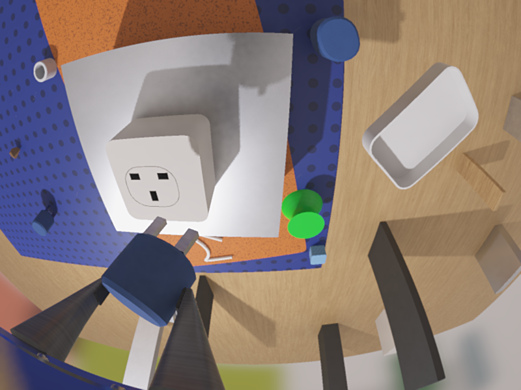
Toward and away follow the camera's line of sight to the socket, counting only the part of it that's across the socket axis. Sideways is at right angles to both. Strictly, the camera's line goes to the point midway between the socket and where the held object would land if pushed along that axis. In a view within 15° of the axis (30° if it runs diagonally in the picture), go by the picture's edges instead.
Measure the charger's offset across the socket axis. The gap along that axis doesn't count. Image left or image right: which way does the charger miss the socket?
Image right
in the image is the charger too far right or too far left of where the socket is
too far right
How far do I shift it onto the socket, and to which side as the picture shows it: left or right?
30.2 mm to the left
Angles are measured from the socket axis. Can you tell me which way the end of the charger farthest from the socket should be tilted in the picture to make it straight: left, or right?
Right
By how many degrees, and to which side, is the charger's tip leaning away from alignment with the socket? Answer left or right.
16.4 degrees, right
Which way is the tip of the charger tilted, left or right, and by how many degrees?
Right, 16.4 degrees
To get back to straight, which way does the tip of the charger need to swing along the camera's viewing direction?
Away from the camera
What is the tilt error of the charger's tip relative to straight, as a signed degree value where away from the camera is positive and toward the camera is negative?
-14.4°
